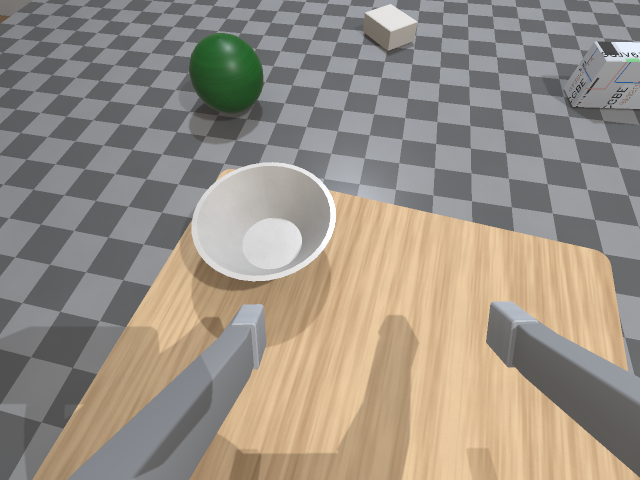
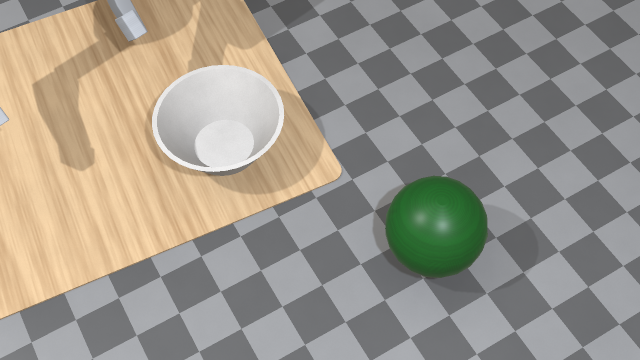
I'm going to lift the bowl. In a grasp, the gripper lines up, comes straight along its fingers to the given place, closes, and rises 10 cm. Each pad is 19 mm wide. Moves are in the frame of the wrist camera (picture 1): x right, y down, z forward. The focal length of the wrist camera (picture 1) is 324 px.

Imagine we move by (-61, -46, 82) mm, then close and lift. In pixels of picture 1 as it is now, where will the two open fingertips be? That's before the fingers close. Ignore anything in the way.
(199, 231) and (342, 228)

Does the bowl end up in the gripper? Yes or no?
Yes

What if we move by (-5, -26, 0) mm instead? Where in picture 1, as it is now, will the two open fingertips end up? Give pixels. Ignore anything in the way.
(255, 269) and (477, 265)

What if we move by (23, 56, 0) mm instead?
(314, 446) and (537, 446)
